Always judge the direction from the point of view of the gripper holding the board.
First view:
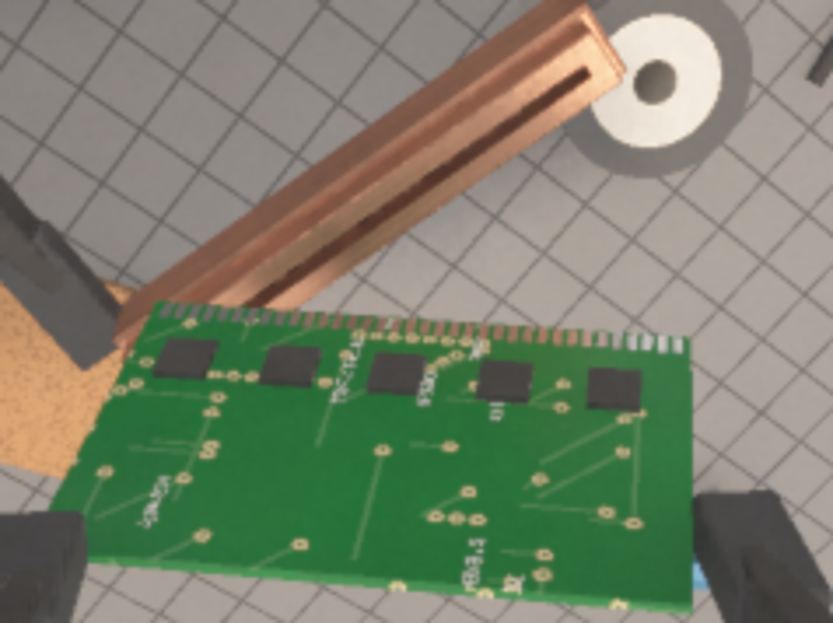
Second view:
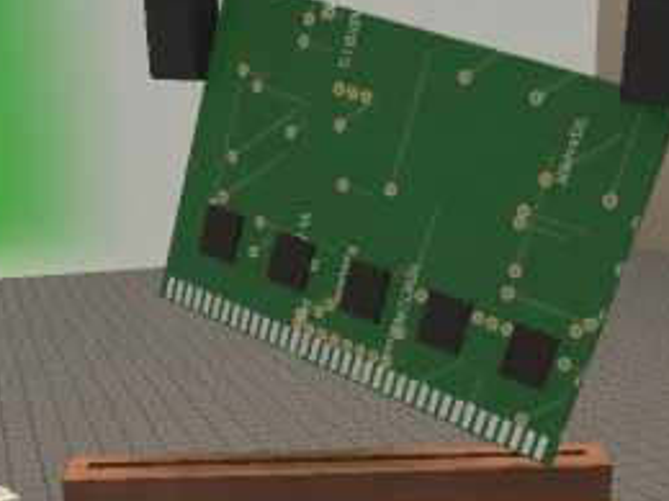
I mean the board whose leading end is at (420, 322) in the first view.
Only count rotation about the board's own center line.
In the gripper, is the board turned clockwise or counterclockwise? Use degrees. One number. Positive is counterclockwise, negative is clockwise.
2

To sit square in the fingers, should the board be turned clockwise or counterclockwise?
Clockwise
